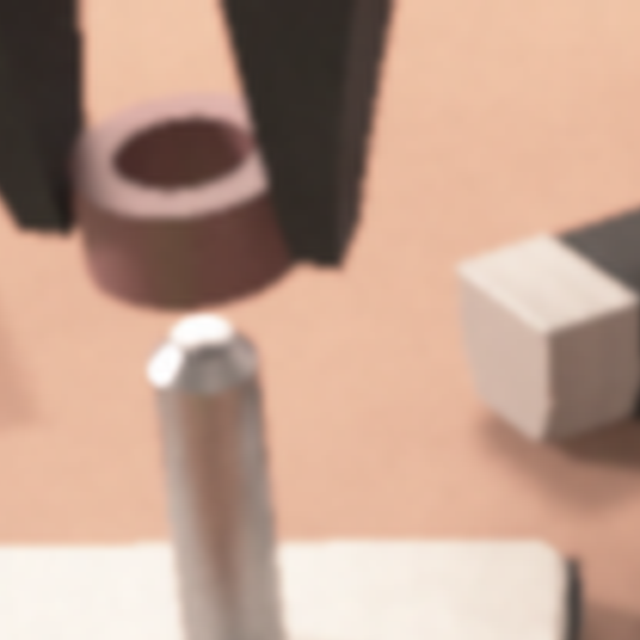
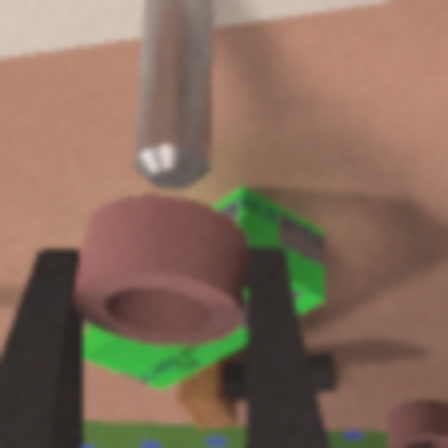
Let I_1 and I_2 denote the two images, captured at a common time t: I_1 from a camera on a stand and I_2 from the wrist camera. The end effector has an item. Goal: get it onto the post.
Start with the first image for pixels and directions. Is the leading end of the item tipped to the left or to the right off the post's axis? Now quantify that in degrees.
2.4° right

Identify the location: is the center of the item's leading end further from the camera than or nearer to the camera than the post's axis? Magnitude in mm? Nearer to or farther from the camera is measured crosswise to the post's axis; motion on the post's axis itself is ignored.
1.2 mm further

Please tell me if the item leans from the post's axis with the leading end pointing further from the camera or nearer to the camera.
Nearer

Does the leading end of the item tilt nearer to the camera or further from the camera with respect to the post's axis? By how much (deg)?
5.6° nearer
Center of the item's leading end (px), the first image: (197,252)
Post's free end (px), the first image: (202,340)
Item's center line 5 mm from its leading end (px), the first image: (190,202)
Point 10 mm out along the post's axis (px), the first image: (192,248)
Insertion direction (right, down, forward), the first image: [0.04, 0.69, 0.73]
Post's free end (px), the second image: (171,180)
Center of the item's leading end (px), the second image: (167,237)
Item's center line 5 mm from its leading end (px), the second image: (162,274)
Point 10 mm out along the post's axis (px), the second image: (168,252)
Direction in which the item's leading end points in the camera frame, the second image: [0.08, -0.87, 0.49]
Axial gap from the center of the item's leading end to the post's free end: 8.5 mm
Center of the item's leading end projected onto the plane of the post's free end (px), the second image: (170,175)
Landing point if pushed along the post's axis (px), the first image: (206,331)
